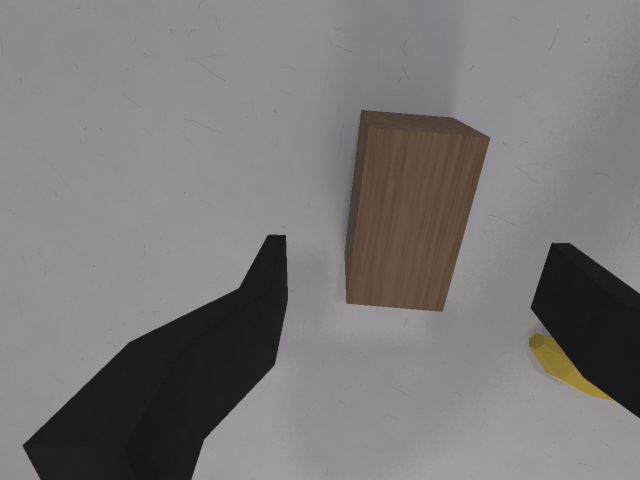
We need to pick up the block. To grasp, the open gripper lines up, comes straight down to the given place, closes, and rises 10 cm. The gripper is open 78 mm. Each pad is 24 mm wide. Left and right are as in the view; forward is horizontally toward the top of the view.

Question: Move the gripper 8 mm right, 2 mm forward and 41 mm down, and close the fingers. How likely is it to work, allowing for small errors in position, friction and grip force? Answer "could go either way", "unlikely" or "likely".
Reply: could go either way

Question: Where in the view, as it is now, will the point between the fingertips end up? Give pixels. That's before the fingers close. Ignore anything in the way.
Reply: (415, 216)

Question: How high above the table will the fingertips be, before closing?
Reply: 47 mm

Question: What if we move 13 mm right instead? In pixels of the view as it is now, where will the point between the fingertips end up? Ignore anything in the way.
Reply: (453, 273)

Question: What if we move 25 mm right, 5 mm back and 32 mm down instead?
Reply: (461, 241)
